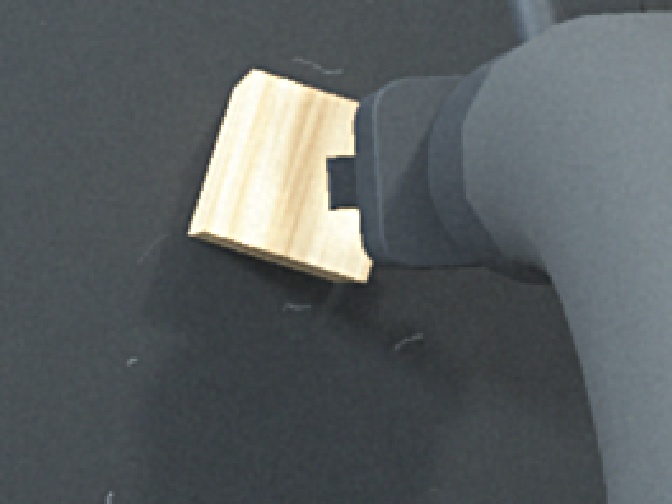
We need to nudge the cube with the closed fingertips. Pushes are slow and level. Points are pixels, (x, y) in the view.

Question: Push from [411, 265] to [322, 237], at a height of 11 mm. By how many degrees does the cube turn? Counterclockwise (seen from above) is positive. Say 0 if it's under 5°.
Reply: -22
